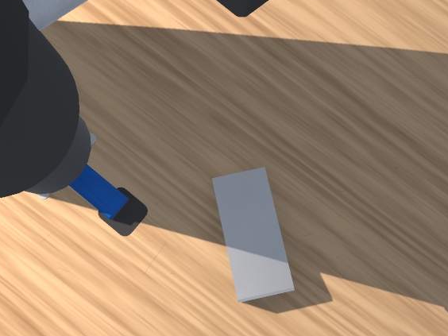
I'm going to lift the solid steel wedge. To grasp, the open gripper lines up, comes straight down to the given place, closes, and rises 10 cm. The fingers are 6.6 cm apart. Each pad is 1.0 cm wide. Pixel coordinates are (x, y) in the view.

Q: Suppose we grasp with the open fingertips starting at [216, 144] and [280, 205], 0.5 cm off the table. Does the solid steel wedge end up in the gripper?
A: No.
